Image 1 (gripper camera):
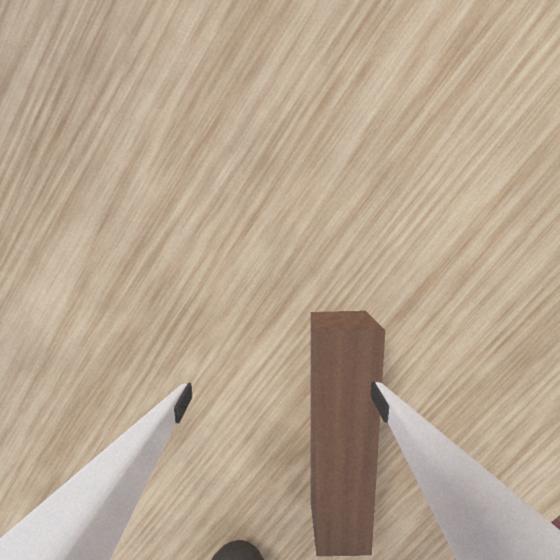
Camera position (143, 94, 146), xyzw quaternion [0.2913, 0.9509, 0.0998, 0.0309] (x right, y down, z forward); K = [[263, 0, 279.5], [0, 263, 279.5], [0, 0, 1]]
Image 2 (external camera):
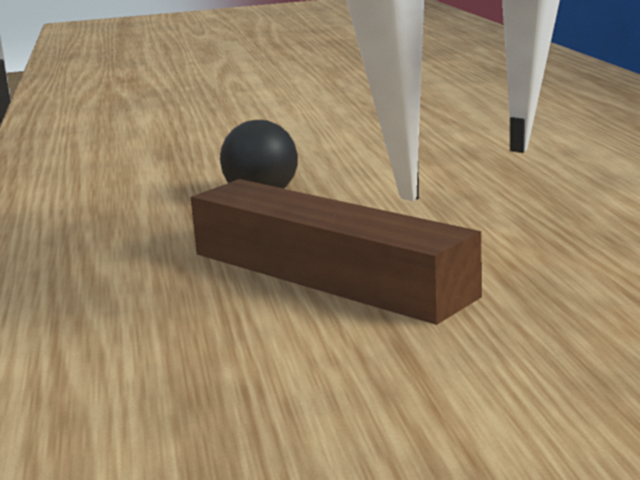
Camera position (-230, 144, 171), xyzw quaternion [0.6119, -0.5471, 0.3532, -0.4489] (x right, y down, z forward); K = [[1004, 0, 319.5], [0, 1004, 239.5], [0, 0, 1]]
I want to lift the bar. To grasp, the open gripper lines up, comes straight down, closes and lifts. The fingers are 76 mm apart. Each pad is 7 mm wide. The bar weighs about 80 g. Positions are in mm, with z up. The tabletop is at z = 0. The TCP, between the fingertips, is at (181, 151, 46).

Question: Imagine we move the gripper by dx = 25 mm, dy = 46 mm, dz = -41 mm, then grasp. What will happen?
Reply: A finger hits the bar on the way in.

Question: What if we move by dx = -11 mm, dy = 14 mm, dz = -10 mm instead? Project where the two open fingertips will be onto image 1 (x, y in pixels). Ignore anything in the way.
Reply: (236, 386) and (399, 384)

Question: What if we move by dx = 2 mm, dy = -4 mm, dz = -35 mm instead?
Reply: (205, 347) and (342, 346)
